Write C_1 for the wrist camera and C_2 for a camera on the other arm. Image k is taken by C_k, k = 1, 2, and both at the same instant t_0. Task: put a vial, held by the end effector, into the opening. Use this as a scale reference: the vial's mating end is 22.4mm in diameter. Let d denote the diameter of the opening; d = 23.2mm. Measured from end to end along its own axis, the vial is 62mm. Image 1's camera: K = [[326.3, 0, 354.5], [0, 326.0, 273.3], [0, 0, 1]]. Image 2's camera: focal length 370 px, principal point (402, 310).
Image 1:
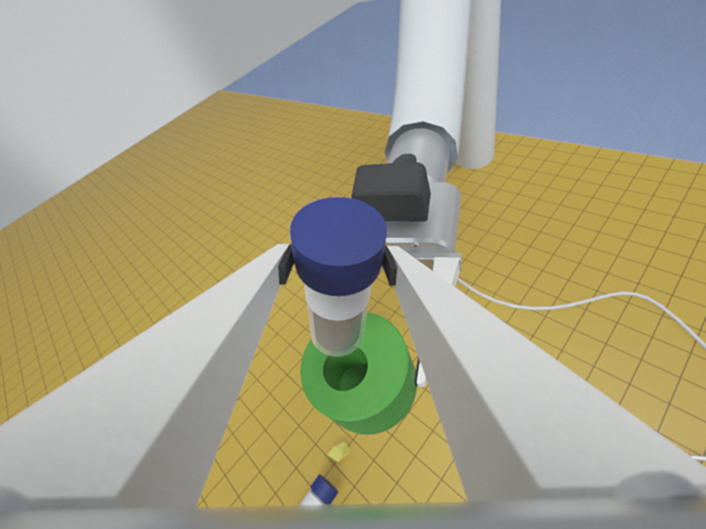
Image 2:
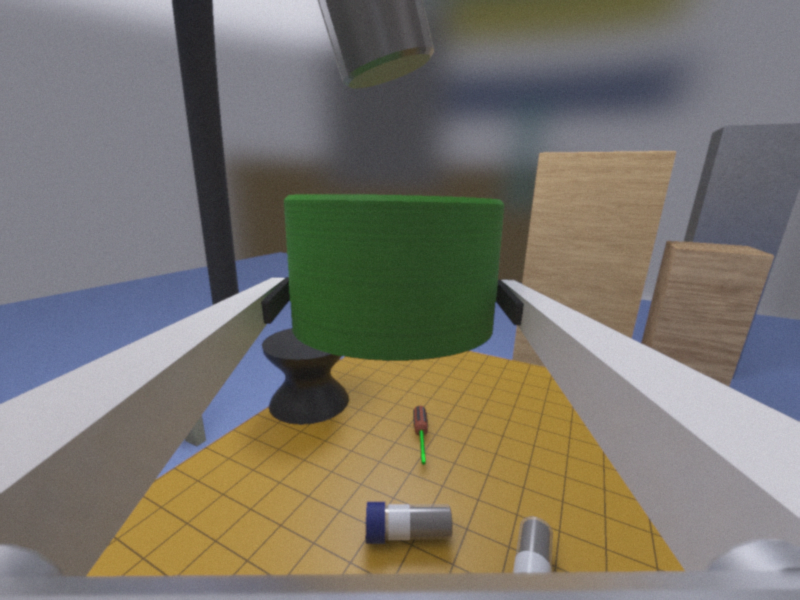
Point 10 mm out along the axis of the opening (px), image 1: (338, 359)

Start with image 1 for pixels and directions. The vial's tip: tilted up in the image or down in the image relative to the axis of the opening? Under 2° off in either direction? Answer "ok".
ok

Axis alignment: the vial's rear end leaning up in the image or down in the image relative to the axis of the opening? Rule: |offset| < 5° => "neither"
neither
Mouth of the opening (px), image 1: (345, 366)
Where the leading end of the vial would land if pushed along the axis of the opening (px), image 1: (355, 357)

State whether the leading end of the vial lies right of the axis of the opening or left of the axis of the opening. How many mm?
Right, 5.4 mm

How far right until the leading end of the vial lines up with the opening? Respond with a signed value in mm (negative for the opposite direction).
-5.4
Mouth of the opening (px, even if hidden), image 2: (404, 198)
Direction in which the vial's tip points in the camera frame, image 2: [0.29, 0.89, 0.36]
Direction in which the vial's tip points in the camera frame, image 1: [-0.05, 0.61, 0.79]
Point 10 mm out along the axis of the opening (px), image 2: (404, 159)
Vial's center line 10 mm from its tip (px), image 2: (376, 22)
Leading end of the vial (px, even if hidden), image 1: (337, 332)

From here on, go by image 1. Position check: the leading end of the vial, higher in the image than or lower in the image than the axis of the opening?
Higher
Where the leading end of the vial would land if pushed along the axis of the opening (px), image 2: (388, 198)
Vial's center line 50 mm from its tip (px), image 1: (338, 256)
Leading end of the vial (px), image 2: (389, 72)
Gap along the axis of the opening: 28.4 mm

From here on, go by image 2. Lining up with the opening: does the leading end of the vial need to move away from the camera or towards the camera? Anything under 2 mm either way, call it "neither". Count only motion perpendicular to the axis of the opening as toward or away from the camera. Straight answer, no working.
Away

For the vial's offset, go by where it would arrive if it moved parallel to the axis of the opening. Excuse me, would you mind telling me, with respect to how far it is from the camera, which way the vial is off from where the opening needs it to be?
Too near the camera

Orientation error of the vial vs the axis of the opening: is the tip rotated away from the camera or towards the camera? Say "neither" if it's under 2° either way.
Away

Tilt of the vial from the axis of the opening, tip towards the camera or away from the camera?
Away
